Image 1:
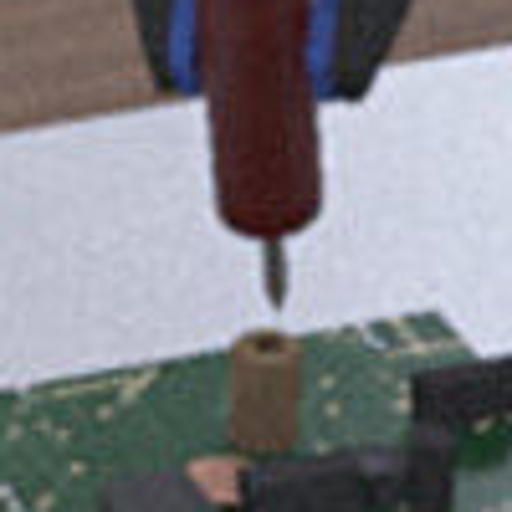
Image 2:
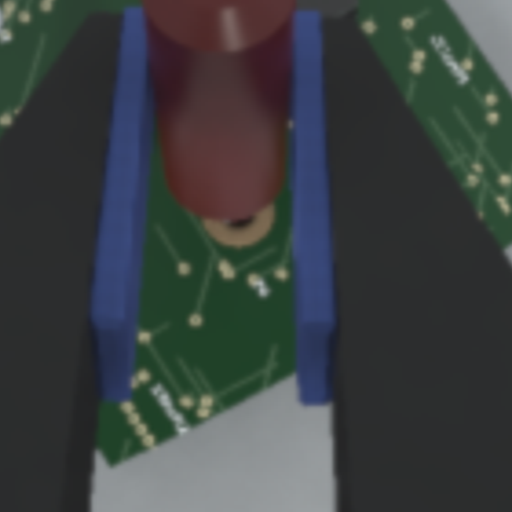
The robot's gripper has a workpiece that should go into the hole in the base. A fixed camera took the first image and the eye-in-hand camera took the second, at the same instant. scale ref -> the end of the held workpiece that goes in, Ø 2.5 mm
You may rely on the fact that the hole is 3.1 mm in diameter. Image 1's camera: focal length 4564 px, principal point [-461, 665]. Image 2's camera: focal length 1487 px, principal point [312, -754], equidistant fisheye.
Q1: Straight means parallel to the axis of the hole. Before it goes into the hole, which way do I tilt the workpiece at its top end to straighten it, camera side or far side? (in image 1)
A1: Far side
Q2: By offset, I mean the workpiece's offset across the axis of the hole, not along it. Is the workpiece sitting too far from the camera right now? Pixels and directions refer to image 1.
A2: Yes
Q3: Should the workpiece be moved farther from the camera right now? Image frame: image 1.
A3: No
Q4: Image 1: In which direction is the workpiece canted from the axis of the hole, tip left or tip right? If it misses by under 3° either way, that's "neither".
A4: Right
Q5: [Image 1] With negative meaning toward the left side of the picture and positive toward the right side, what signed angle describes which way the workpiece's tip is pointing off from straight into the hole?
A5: +4°
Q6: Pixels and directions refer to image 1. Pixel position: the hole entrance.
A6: [266, 342]
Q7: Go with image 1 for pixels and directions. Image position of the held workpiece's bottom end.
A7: [278, 312]
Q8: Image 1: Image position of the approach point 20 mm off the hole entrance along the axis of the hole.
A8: [272, 146]
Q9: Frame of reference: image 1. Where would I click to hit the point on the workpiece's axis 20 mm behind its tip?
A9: [266, 158]
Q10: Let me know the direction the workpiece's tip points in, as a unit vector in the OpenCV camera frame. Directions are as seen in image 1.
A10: [0.18, 0.61, 0.77]
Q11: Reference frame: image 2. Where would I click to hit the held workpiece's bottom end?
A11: [226, 222]
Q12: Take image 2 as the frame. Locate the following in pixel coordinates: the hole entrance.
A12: [237, 212]
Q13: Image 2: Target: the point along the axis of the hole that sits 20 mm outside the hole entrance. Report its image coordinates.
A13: [228, 213]
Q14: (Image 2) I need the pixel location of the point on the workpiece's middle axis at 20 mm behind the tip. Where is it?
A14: [223, 144]
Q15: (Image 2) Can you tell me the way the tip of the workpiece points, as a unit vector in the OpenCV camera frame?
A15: [-0.04, 0.83, 0.55]
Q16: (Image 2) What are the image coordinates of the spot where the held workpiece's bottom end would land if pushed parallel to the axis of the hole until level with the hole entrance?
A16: [227, 221]
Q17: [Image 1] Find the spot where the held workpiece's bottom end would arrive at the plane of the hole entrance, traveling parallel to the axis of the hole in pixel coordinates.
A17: [277, 338]
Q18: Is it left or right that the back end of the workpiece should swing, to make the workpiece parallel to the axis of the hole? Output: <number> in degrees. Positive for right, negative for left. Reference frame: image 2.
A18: -1
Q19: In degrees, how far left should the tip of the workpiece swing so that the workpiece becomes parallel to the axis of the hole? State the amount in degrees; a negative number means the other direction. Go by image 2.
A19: -1
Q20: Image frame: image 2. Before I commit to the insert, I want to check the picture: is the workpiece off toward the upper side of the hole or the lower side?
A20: It's off toward the lower side in the picture.
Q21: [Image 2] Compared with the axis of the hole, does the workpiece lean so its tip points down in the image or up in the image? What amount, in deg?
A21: 19° down
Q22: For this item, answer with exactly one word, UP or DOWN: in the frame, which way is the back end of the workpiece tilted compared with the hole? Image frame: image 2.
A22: UP
